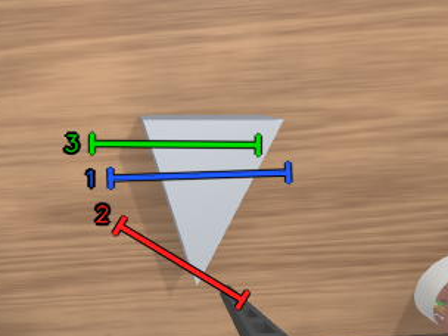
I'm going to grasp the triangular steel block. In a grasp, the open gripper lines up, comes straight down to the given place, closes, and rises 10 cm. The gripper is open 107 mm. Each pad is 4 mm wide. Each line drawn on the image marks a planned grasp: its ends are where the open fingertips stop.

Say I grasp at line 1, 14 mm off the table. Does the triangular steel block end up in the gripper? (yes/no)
yes
